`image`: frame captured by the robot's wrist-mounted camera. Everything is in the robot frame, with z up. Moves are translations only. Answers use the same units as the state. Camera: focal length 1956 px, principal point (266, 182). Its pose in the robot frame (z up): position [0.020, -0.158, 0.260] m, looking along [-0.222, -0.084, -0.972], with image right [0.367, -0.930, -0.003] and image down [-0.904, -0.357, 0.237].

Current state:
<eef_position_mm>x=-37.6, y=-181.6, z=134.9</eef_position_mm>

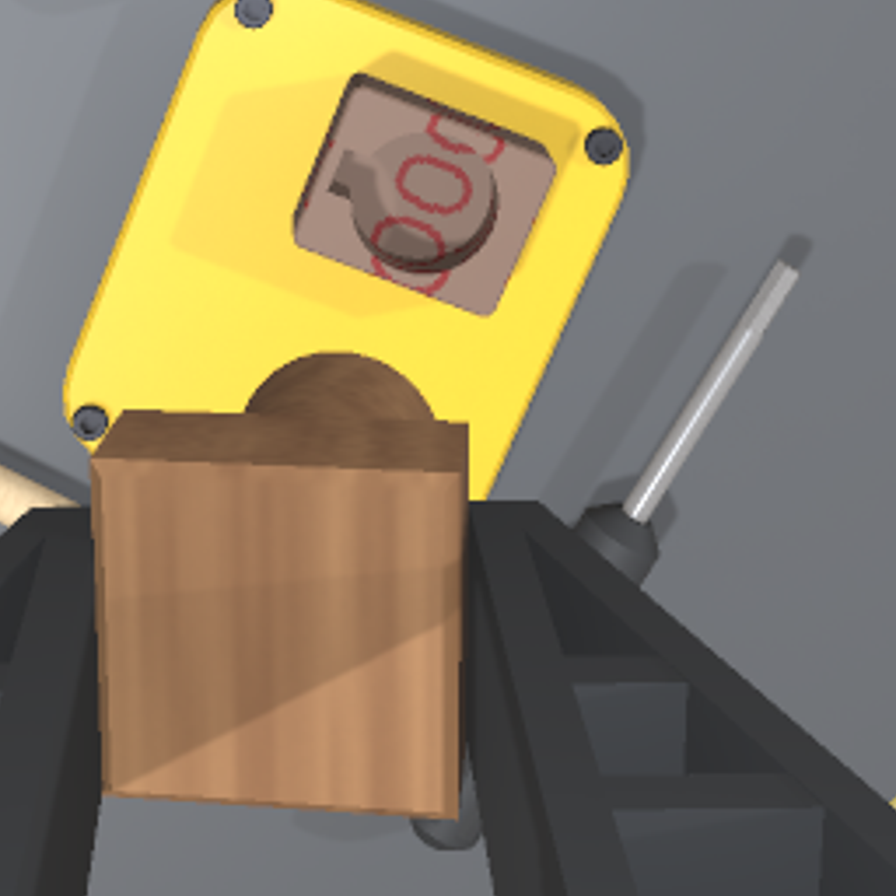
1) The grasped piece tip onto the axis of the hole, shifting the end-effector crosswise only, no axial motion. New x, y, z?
x=-33.7, y=-194.9, z=134.9
